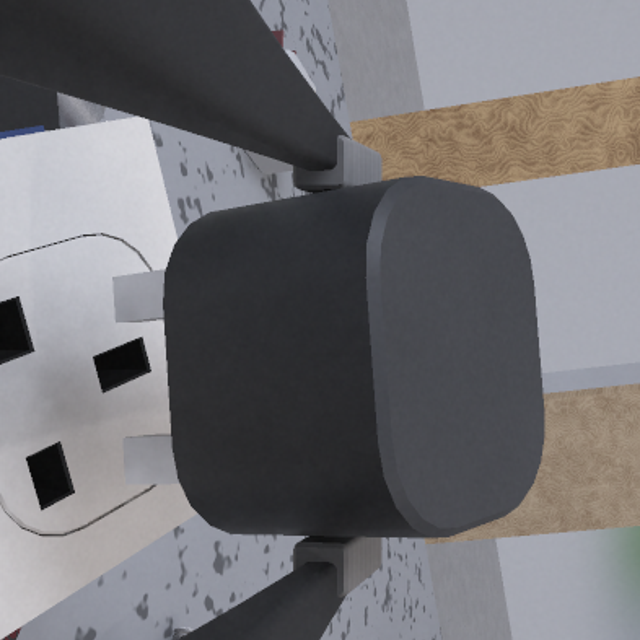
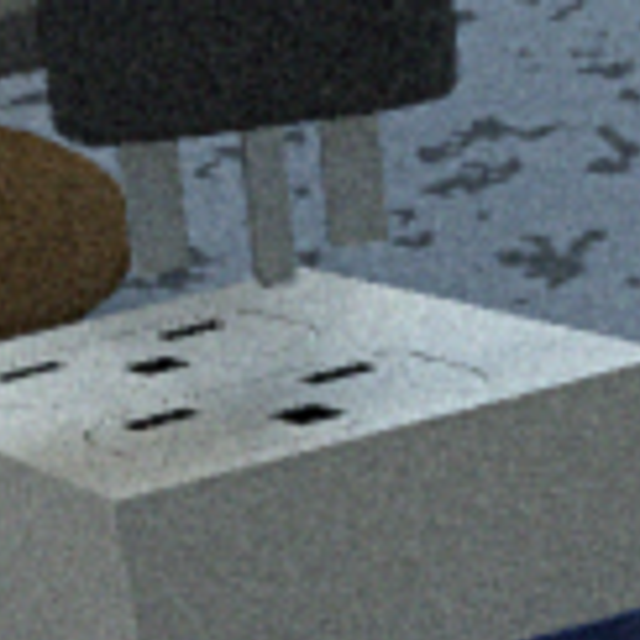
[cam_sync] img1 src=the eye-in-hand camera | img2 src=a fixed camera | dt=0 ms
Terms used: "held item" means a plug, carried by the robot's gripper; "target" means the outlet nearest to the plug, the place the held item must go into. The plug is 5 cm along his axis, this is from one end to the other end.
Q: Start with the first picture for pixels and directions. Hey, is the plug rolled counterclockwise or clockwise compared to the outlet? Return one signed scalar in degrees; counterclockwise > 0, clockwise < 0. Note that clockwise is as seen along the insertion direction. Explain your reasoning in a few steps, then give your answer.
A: Across its tip, its midline runs from (174, 279) to (187, 472)
Matched to the outlet, that would run from (153, 282) to (207, 464)
So it's rolled about 17° clockwise
=> -17
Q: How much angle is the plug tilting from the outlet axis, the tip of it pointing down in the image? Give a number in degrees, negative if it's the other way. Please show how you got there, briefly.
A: Tip at (180, 375)
30 mm back along its center line: (344, 362)
If it were straight, that would be at (345, 376)
The difference has a component of 14.1 px up in the image
At about 7.56 px/mm, that's 14.1 / 7.56 = 1.9 mm
Its back end leans asin(1.9 / 30) = 4° that way, so its tip points down in the image
=> 4
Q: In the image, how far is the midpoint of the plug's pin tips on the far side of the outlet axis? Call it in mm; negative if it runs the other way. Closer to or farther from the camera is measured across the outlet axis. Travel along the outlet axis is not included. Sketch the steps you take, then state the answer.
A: The first picture: tip at (180, 375), outlet at (84, 381)
The second picture: tip at (268, 271), outlet at (281, 406)
Let g be the gap along the axis, d the offset away from the first picture's camera, and s the offset downward in the first picture
s ≈ -0.9 mm
In the first picture it looks 13.0 mm out along the axis: 0.63 g + 0.78 d = 13.0
In the second picture it looks 14.3 mm out along the axis: 0.98 g - 0.19 d = 14.3
Solving: g = 15.4 mm, d = 4.2 mm
=> 4.2
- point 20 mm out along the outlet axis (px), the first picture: (181, 381)
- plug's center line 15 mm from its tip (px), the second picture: (254, 128)
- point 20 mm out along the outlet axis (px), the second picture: (252, 224)
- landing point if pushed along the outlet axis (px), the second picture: (291, 412)
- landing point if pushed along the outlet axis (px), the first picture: (107, 375)
